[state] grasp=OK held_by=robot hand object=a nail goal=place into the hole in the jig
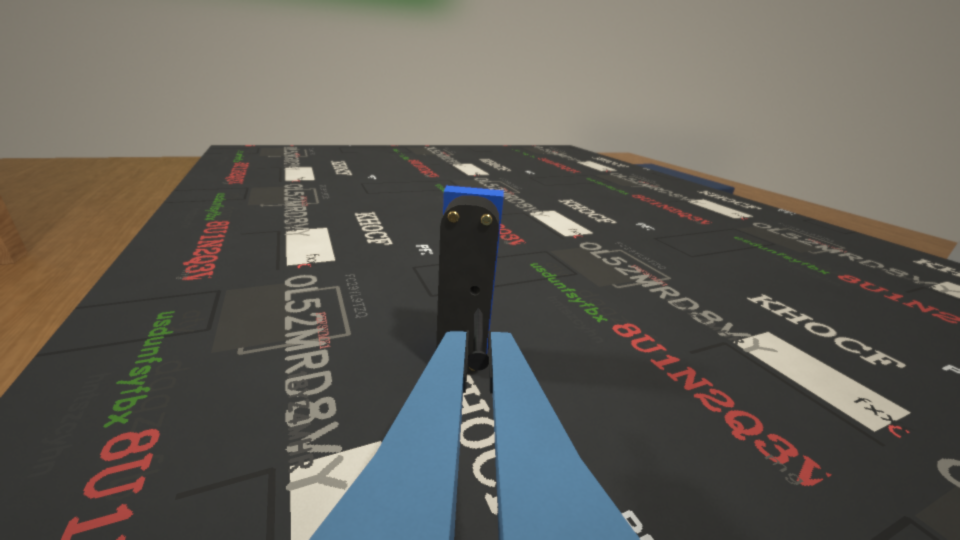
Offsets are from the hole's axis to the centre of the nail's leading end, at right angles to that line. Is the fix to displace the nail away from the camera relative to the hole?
Yes

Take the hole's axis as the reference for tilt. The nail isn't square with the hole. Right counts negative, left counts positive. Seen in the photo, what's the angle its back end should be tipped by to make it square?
3°

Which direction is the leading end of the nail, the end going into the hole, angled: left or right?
left

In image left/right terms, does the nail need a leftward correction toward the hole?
Yes

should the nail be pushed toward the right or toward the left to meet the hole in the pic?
toward the left

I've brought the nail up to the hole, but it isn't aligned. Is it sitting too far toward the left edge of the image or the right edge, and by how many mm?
The right edge, 2.4 mm

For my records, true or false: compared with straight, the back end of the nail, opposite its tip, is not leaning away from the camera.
True

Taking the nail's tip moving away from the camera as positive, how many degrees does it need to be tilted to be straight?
-2°
